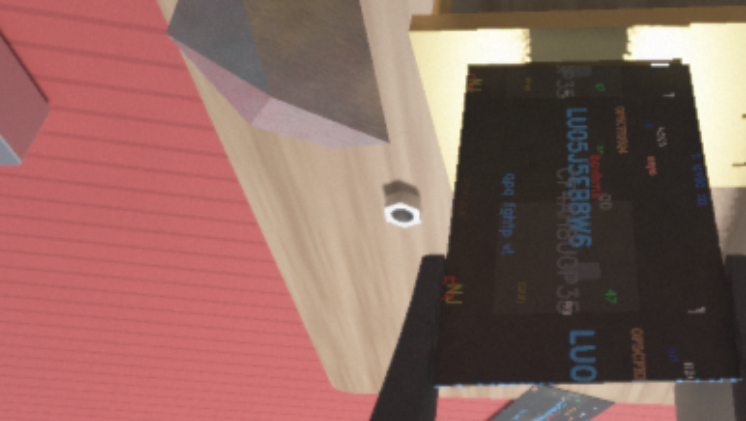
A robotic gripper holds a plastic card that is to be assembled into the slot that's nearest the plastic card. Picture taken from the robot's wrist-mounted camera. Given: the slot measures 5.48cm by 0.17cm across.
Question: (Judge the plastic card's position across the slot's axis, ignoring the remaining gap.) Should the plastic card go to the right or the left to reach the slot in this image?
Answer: The left
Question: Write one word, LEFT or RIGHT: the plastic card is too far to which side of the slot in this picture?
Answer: RIGHT
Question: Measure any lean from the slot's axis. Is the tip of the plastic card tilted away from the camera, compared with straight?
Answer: Yes
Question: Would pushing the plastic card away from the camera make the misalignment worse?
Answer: No
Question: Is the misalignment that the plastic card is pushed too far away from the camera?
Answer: No
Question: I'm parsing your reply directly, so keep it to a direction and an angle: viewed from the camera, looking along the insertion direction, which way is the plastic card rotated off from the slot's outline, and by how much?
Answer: clockwise 2°
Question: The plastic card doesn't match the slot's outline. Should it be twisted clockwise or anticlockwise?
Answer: anticlockwise
